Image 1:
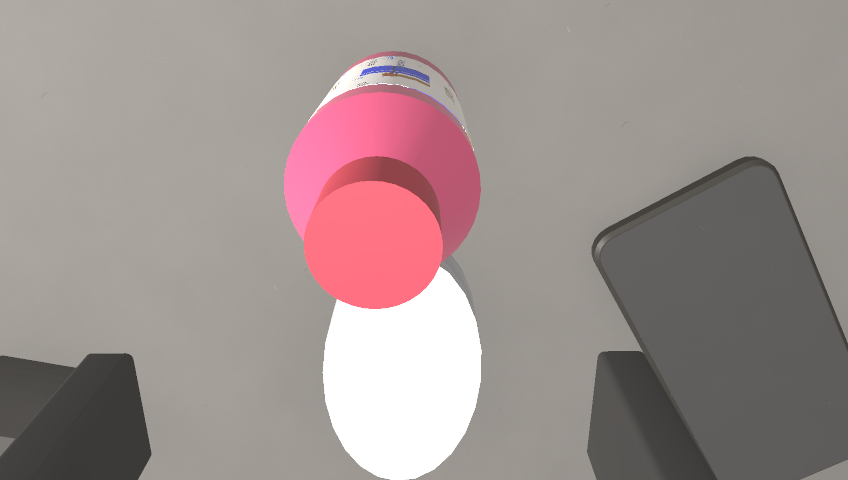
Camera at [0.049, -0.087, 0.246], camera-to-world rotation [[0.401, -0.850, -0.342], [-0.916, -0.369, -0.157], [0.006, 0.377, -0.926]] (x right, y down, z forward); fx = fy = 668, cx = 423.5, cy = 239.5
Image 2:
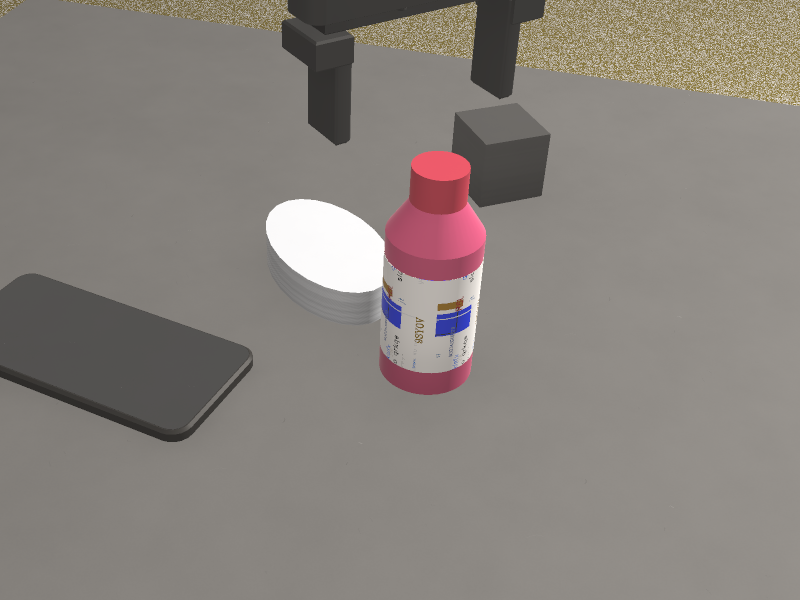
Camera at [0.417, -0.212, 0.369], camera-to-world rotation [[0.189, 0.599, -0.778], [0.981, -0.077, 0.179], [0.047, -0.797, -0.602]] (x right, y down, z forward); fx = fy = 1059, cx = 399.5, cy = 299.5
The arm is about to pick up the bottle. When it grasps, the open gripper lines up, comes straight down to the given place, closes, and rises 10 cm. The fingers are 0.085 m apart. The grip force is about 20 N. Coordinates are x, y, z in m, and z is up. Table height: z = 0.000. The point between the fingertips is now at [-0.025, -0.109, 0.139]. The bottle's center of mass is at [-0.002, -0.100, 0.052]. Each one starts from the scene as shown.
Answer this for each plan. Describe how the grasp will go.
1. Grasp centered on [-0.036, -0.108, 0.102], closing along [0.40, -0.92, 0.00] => The fingers miss it, and close on air.
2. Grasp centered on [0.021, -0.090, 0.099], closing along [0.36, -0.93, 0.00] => It slips out as the fingers close.
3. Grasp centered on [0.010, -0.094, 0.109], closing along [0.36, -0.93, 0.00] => It's held firmly, and lifts cleanly.
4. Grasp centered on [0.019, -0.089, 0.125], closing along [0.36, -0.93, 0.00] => The fingers miss it, and close on air.
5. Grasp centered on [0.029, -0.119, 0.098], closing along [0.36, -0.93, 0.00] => A finger catches its edge, and pushes it aside.
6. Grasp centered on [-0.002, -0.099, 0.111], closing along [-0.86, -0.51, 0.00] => It's held firmly, and lifts cleanly.
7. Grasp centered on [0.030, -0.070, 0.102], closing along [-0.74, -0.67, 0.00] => A finger hits the bottle on the way in.
